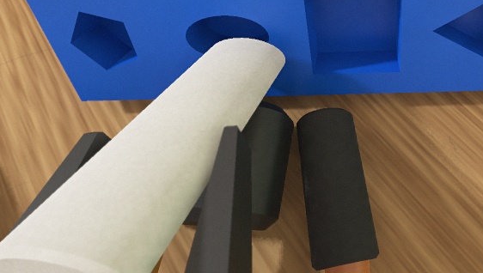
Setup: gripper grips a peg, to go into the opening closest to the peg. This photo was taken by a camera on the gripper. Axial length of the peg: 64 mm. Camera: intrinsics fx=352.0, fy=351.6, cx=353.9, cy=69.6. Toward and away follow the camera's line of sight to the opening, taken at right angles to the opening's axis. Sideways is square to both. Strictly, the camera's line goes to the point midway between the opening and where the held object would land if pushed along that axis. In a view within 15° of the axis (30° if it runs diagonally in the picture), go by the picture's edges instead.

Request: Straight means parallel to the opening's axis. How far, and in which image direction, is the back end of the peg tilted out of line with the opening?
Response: 6° to the left

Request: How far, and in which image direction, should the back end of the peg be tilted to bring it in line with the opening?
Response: 6° to the right

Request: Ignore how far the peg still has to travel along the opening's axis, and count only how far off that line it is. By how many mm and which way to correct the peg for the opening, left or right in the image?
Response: 7.6 mm left

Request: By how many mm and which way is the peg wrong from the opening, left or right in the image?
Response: 7.6 mm right

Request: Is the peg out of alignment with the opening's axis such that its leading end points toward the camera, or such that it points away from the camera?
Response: toward

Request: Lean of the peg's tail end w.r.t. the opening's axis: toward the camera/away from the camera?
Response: away

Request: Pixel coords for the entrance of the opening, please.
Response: (227, 37)

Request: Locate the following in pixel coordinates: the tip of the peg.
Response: (248, 55)

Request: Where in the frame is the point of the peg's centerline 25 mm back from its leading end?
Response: (204, 107)

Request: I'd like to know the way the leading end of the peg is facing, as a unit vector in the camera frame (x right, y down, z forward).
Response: [0.15, -0.51, 0.85]

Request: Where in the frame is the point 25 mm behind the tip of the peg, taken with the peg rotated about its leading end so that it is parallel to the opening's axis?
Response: (218, 108)

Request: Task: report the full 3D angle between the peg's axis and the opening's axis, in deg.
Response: 8
